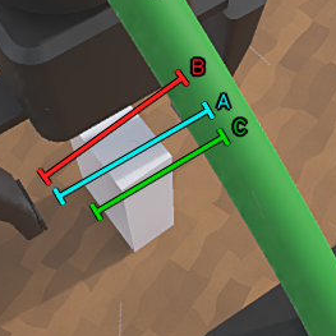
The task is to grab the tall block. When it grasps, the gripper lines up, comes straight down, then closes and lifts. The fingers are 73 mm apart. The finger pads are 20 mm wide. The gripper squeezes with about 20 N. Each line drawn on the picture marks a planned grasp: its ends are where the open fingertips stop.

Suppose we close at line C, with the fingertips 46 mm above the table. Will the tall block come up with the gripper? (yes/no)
yes
